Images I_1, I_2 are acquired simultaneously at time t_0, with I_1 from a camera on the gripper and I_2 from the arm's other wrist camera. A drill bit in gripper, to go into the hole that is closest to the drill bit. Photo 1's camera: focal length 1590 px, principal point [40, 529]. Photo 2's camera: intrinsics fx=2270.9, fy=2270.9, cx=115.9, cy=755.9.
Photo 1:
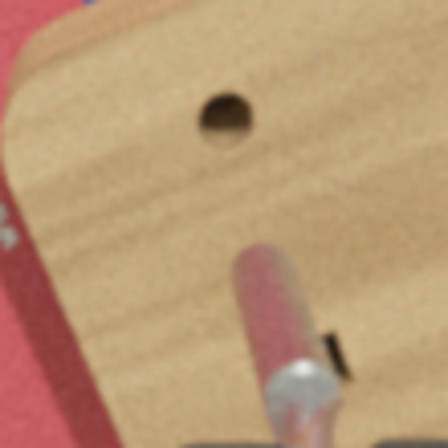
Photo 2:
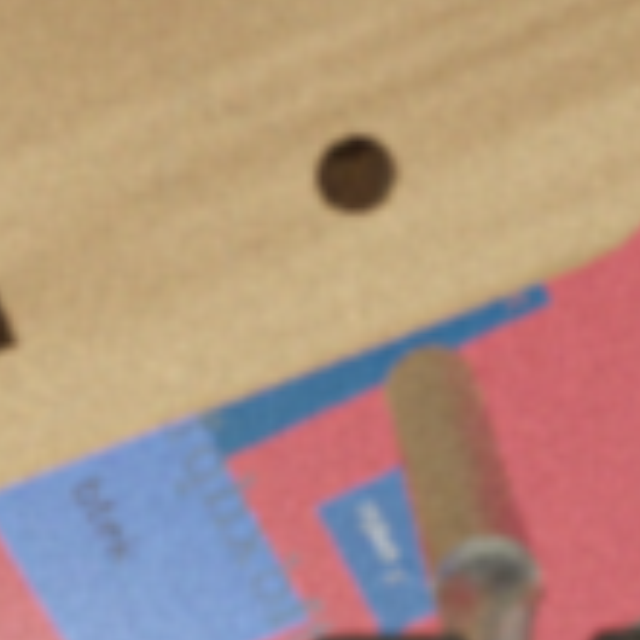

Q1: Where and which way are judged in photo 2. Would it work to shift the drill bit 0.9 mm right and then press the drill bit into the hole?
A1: Not yet. That move goes the wrong way. Move the drill bit 0.9 mm left. Then guide it straight in.
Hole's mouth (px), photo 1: [225, 120]
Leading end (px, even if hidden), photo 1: [261, 270]
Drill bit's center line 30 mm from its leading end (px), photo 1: [310, 429]
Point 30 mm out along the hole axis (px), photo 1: [256, 217]
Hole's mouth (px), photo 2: [356, 175]
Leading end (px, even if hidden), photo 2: [430, 386]
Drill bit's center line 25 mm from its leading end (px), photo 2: [486, 584]
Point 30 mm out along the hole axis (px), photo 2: [394, 314]
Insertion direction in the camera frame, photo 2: [0.01, -0.51, 0.86]
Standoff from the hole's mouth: 42.6 mm
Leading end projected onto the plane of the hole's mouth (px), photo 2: [367, 173]
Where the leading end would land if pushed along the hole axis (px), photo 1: [217, 122]
